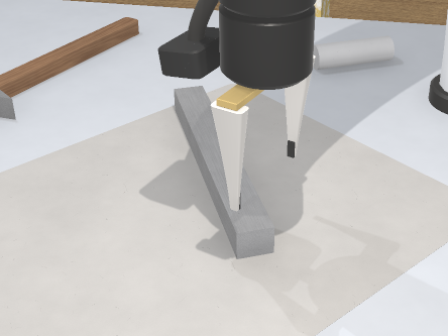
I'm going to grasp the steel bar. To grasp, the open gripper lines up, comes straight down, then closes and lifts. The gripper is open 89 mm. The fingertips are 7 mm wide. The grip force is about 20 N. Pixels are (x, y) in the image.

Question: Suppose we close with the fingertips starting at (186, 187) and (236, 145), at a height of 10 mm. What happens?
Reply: It slips out of the fingers as they lift.
